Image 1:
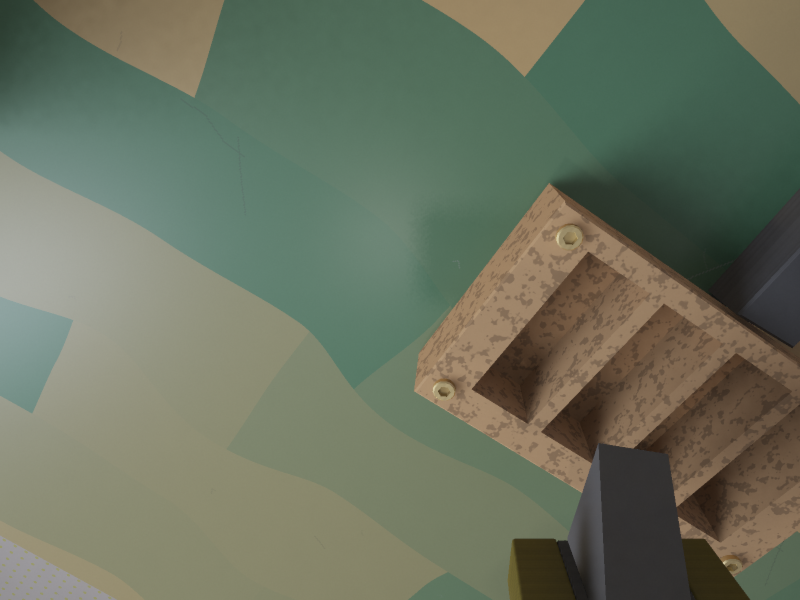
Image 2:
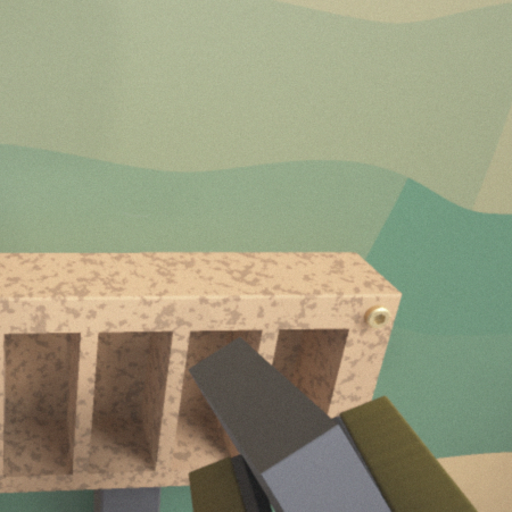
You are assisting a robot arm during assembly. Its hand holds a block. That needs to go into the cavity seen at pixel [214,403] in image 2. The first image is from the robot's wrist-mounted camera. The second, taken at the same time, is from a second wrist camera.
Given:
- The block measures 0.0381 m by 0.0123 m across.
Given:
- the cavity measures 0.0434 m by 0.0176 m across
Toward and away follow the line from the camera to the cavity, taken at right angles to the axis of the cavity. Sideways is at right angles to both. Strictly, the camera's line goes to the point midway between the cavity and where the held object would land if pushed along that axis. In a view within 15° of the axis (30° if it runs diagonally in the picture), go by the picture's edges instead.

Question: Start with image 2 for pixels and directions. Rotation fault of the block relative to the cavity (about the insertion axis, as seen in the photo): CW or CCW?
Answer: CCW
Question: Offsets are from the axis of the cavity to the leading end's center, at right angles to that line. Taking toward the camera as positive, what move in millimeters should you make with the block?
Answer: -13.0 mm
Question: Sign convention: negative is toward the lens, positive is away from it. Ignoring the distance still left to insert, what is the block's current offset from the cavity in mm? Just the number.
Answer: -13.0
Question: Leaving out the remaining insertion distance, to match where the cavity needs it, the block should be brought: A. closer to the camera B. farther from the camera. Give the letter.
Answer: B
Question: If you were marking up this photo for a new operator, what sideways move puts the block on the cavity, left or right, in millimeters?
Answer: Left, 6.9 mm
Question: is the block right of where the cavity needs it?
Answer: yes
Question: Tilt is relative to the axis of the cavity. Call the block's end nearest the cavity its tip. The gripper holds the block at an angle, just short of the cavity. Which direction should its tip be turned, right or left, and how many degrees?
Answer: Right, 7 degrees
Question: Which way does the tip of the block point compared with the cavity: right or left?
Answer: Left
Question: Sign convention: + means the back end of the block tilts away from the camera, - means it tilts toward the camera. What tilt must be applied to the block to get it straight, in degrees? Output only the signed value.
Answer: +19
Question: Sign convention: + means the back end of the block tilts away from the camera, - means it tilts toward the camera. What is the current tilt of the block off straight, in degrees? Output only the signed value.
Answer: -19
